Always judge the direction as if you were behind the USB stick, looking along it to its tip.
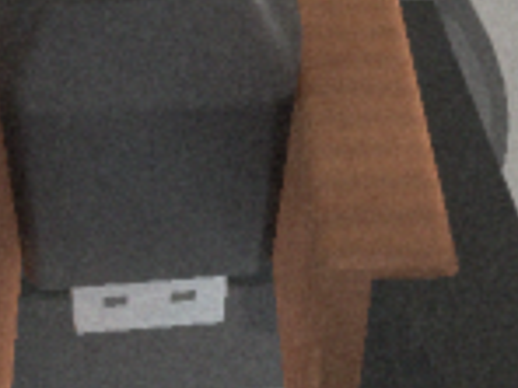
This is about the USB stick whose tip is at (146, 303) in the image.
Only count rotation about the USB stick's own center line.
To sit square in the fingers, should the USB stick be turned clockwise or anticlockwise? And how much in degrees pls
clockwise, 4.5°
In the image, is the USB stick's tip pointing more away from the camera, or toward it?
away
